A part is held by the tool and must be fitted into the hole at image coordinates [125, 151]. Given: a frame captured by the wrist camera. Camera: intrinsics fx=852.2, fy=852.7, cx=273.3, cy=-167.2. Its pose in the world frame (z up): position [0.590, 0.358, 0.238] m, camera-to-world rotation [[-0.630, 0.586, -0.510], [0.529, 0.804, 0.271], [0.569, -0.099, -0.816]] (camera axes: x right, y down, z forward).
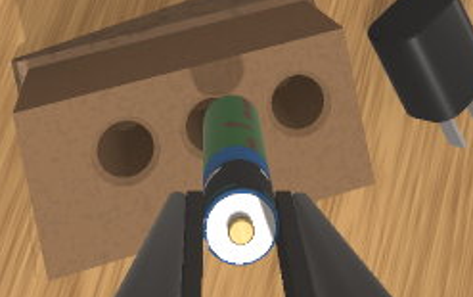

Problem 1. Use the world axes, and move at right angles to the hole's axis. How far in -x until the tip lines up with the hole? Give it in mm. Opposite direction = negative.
-19
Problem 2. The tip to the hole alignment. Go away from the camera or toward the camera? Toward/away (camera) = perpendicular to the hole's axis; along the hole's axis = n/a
away
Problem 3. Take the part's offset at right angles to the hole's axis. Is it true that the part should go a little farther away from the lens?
Yes
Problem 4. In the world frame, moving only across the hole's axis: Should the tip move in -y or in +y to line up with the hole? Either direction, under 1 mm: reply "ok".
-y
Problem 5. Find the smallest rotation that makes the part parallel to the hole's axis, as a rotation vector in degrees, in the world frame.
[-4, -6, 0]
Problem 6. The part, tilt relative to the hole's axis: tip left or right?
right
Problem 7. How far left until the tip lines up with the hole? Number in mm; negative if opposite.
21
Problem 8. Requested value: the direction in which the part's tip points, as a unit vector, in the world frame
[-0.45, 0.24, -0.86]
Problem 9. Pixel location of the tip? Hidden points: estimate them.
(231, 122)
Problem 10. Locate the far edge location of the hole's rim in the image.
(132, 178)
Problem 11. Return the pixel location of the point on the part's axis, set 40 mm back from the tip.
(239, 215)
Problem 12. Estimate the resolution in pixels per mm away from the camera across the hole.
5.0
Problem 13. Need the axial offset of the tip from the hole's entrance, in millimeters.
12 mm
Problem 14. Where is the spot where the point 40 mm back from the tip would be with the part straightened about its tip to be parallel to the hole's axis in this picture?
(272, 211)
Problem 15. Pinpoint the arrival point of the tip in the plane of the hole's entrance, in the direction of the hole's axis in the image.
(223, 104)
